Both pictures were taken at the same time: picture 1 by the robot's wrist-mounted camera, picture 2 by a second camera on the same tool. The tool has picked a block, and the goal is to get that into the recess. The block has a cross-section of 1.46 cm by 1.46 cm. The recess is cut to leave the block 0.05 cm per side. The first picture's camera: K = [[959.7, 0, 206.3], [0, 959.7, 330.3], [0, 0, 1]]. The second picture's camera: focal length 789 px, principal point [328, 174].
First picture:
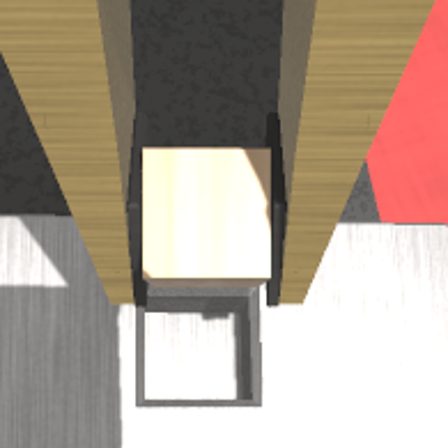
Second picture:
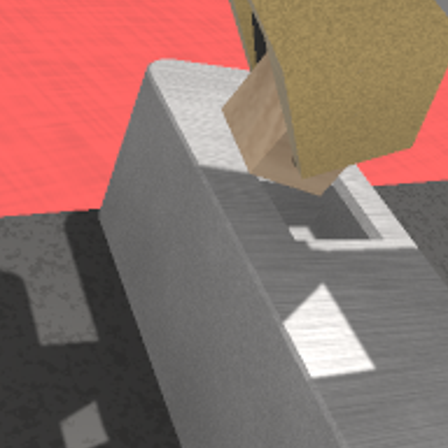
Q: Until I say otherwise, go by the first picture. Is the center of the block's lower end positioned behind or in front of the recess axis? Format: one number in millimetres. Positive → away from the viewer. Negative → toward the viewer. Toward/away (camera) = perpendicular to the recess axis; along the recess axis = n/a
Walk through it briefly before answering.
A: The first picture: leading end at [206, 234], recess at [198, 345]
The second picture: leading end at [270, 153], recess at [318, 204]
Let g be the gap along the axis, d the offset away from the first picture's camera, and s the offset to the right in the first picture
s ≈ -4.4 mm
In the first picture it looks 14.5 mm out along the axis: 0.25 g + 0.97 d + 0.06 s = 14.5
In the second picture it looks 3.9 mm out along the axis: 0.86 g - 0.18 d + 0.48 s = 3.9
Solving: g = 9.7 mm, d = 12.7 mm
Final answer: 12.7

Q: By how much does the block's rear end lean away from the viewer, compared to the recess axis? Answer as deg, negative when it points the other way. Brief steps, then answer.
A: If it were straight, the block would be seen about 21° from end-on
It's seen about 6° from end-on
Its rear end leans 21 - 6 = 15° toward the viewer, so its leading end points away from the viewer
Final answer: -15
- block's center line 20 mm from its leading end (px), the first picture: [206, 217]
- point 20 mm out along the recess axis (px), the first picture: [215, 308]
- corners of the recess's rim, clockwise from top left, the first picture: [144, 293], [250, 294], [253, 398], [145, 398]
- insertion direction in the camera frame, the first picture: [-0.11, 0.24, 0.96]
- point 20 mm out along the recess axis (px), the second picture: [366, 109]
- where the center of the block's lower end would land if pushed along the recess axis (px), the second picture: [249, 200]
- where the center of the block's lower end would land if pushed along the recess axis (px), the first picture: [199, 256]
